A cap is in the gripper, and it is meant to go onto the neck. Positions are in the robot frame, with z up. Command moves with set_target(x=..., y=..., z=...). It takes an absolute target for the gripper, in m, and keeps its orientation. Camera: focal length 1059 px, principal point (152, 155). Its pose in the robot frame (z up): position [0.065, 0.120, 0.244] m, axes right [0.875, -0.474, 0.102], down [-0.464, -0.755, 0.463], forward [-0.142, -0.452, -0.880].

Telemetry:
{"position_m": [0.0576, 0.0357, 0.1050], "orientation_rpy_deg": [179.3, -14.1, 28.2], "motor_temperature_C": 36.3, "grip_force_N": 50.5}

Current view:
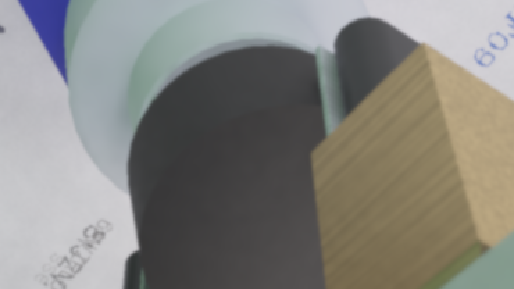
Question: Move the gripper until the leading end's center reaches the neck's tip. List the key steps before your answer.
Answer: Now at [0.0576, 0.0357, 0.1050]
Move by [0.0003, 0.0002, -0.0088]
x: 0.0576 + 0.0003 = 0.0579
y: 0.0357 + 0.0002 = 0.0359
z: 0.1050 - 0.0088 = 0.0962
Answer: set_target(x=0.0579, y=0.0359, z=0.0962)
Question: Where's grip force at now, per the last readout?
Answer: 50.5 N
